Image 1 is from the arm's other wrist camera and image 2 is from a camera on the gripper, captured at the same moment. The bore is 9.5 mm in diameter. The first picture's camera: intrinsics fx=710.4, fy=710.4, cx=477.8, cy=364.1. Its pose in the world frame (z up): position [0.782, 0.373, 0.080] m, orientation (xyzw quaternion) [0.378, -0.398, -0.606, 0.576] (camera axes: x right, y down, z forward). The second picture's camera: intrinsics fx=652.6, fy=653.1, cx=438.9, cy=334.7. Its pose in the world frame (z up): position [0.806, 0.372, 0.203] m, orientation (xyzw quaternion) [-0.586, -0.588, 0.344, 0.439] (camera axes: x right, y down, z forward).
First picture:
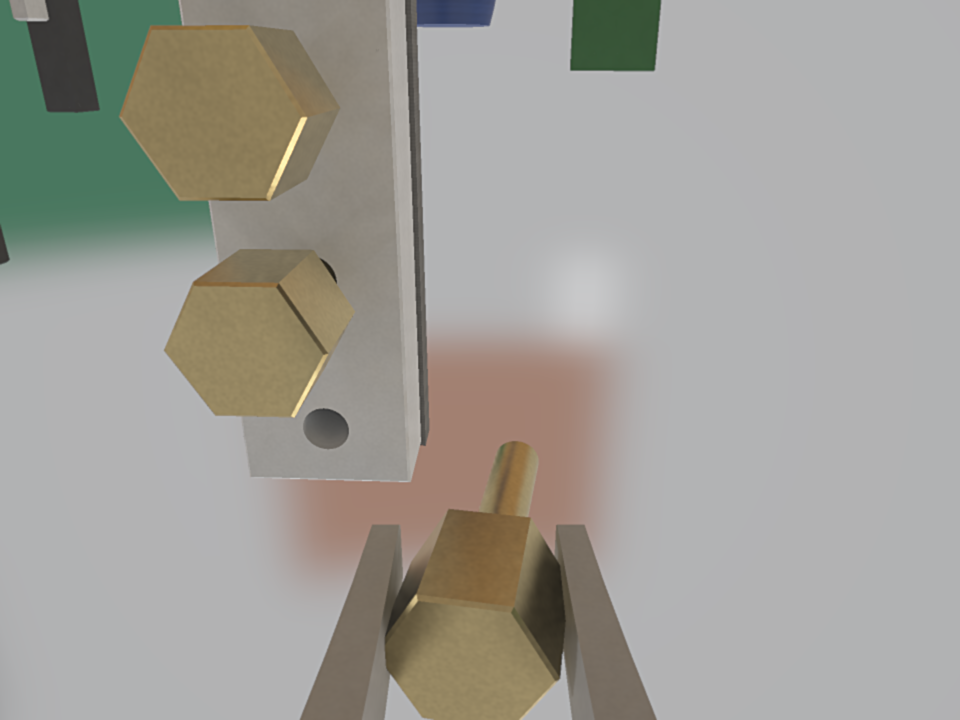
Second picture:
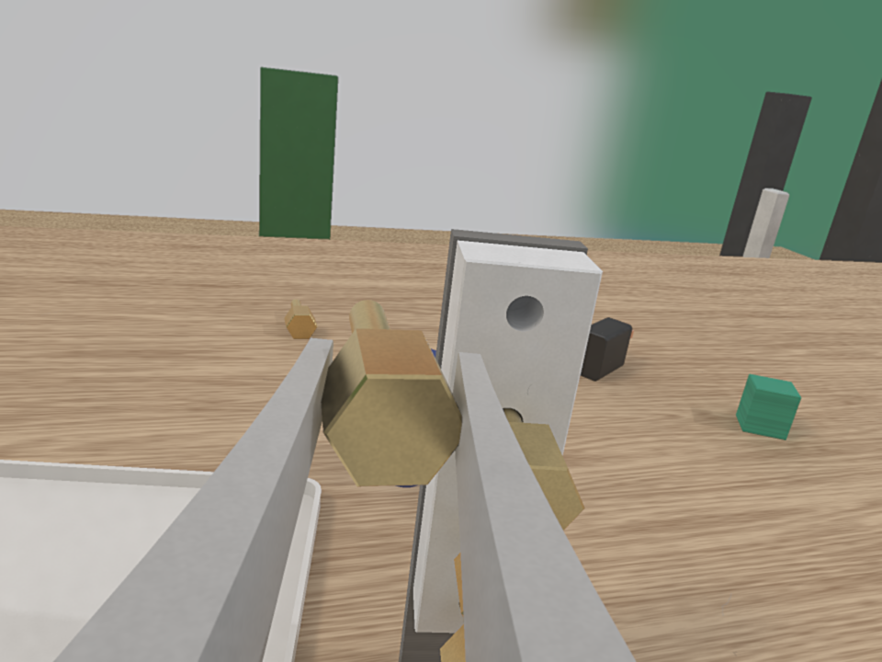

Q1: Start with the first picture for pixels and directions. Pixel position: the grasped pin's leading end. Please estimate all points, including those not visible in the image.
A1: (517, 459)

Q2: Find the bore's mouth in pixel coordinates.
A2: (325, 429)

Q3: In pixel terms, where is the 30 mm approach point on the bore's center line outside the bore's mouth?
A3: (281, 516)

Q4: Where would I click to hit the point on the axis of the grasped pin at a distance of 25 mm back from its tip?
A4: (496, 541)

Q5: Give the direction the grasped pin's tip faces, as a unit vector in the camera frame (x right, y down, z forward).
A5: [0.18, -0.39, 0.90]

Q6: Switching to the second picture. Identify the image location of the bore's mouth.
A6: (524, 313)

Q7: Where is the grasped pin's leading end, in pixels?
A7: (367, 316)

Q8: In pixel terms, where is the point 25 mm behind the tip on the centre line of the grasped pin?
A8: (379, 363)

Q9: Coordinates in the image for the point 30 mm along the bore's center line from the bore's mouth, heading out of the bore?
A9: (553, 365)

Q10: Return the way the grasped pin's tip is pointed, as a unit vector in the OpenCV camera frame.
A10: [-0.20, -0.39, 0.90]

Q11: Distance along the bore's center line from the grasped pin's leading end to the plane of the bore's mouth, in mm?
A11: 10.0 mm

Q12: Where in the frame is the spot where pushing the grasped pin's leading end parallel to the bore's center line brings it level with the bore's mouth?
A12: (368, 301)

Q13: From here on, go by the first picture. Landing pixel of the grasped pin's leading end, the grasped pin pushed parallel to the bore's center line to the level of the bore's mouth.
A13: (517, 433)

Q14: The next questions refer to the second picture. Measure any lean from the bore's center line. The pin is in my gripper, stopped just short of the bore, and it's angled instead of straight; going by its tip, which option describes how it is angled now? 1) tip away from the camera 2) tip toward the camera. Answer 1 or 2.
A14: 2

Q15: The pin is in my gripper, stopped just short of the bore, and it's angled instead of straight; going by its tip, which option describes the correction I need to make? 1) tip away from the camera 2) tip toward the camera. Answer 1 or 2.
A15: 1

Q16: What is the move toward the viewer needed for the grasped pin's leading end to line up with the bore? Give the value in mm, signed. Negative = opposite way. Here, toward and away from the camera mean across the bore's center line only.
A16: -12.9

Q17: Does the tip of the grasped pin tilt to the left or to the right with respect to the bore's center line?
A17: left

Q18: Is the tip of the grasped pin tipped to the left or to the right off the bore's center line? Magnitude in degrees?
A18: left, 7 degrees

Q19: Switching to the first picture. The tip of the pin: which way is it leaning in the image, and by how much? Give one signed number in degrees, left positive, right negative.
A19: -7°

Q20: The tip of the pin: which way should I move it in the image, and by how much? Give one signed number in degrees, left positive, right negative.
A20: 7°
